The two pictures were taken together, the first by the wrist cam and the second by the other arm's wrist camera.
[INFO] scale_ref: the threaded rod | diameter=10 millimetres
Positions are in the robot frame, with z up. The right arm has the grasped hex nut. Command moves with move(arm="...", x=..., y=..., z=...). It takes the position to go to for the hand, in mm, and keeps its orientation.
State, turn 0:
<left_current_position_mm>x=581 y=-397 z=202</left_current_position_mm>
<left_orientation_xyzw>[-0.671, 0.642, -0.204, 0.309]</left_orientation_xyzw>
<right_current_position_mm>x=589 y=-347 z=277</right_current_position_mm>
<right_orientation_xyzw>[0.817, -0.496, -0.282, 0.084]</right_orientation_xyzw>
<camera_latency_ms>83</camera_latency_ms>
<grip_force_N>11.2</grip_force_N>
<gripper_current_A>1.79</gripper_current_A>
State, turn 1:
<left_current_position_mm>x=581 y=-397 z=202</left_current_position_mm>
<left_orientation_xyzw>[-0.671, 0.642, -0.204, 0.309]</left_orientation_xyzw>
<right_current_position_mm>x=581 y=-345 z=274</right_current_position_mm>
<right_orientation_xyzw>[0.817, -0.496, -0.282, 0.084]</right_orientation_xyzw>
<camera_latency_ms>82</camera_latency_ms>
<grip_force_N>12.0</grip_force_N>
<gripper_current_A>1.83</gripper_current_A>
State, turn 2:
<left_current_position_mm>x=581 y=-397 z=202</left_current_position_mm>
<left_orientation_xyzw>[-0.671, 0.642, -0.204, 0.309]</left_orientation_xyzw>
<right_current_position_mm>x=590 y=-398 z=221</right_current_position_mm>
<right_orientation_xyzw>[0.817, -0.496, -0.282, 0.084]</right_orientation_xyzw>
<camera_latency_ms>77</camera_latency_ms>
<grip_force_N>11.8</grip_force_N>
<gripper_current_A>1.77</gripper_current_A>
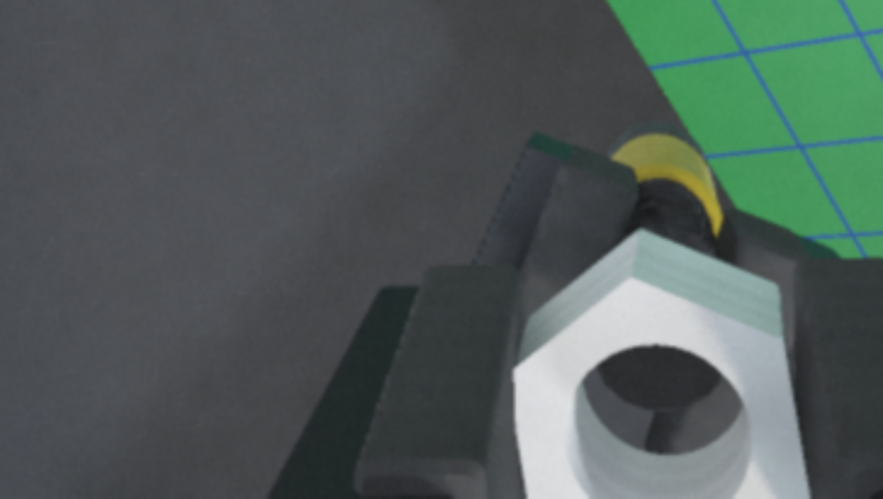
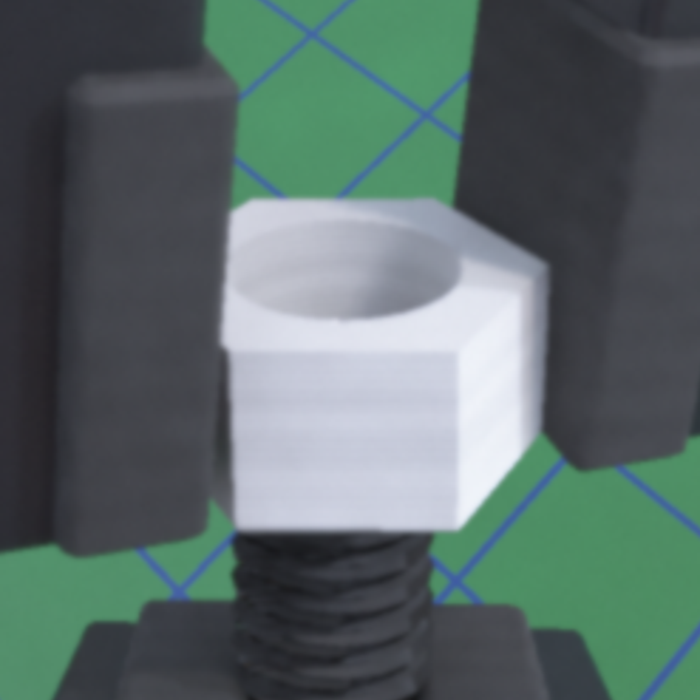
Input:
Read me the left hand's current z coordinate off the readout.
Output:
202 mm
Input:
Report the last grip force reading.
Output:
11.8 N
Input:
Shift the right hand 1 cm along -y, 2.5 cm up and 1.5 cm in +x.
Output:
move(arm="right", x=605, y=-408, z=246)
